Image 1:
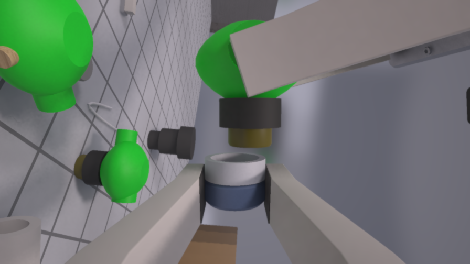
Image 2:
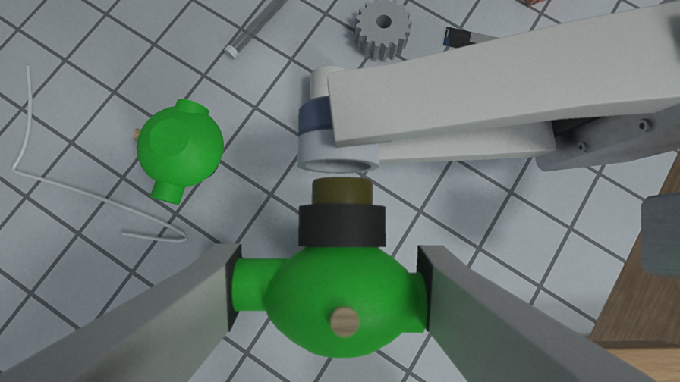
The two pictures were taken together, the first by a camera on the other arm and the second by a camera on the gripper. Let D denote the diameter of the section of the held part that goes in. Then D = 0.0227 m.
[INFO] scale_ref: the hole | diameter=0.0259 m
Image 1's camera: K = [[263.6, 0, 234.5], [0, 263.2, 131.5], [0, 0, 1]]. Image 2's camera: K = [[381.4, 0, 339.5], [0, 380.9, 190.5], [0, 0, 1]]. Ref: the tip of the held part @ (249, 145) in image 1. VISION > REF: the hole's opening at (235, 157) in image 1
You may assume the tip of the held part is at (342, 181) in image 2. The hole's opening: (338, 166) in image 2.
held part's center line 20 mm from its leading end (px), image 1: (250, 106)
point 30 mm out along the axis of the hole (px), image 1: (235, 100)
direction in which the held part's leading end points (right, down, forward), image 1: [0.00, 1.00, 0.08]
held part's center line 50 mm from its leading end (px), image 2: (341, 319)
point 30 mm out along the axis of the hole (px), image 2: (337, 243)
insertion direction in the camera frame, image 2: [0.01, -0.99, 0.12]
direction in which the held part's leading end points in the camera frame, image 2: [0.01, -0.99, 0.12]
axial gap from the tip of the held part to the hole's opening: 0.0068 m
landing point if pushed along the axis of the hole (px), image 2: (342, 163)
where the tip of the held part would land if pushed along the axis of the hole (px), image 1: (249, 157)
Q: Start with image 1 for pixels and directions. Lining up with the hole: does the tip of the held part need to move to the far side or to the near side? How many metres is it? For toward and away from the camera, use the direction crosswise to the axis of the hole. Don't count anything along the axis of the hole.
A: far side, 0.0012 m
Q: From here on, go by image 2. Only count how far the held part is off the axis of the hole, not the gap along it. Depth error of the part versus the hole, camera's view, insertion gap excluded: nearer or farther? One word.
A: nearer
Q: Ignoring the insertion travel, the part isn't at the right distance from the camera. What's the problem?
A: It's too close to the camera.
